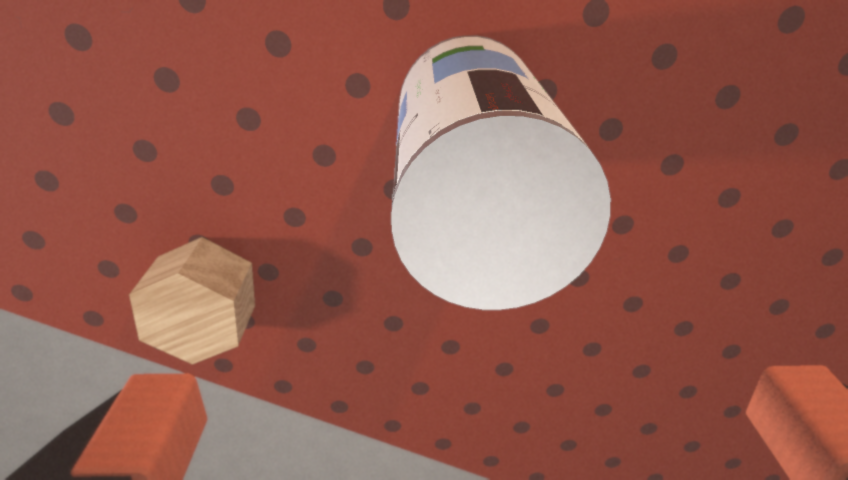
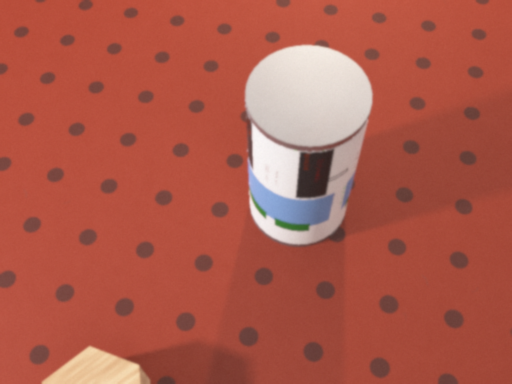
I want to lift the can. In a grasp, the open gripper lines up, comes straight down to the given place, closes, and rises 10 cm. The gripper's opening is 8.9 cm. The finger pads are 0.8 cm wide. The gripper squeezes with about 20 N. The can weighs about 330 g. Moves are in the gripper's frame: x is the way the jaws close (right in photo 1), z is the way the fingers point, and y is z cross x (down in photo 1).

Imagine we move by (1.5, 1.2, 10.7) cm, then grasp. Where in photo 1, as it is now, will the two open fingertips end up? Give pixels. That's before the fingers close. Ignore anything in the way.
(357, 186) and (618, 184)

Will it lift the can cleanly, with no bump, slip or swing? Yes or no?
Yes

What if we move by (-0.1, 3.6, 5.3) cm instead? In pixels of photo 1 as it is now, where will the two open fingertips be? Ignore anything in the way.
(289, 347) and (608, 344)

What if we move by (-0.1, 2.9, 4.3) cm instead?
(277, 350) and (624, 346)
